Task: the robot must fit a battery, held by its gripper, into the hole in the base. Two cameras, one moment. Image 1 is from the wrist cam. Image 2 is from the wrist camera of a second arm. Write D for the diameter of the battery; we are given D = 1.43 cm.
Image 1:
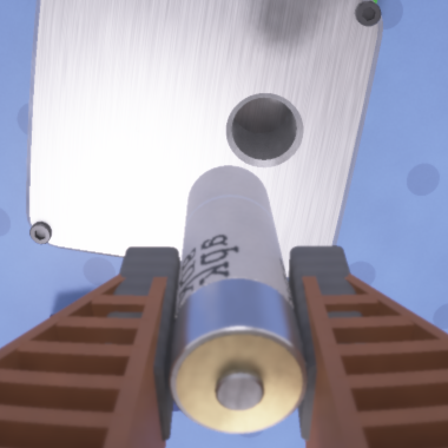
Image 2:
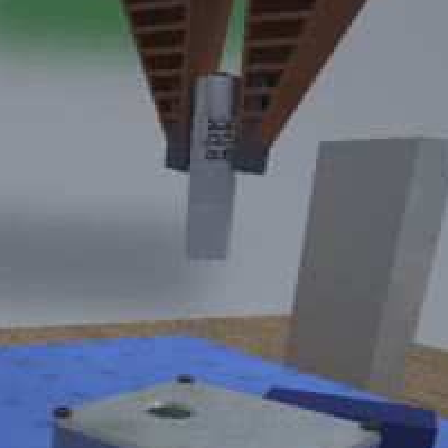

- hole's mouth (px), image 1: (264, 131)
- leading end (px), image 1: (227, 203)
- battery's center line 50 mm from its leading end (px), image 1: (239, 386)
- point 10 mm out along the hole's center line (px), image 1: (266, 142)
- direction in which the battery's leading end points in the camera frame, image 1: [-0.05, -0.34, 0.94]
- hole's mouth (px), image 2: (169, 409)
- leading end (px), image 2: (206, 258)
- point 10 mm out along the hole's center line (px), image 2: (172, 382)
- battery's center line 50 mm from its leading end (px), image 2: (220, 78)
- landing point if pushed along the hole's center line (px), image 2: (188, 416)
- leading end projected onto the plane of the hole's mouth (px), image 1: (230, 121)
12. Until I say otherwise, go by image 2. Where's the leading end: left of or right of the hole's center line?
right
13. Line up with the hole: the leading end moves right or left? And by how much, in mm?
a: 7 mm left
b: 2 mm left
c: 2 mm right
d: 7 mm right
a
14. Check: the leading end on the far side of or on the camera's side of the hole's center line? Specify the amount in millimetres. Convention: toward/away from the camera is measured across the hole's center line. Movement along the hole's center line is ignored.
camera's side, 6 mm
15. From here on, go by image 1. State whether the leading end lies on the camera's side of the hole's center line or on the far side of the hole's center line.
camera's side
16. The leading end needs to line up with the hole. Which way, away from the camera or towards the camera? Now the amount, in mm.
away, 3 mm
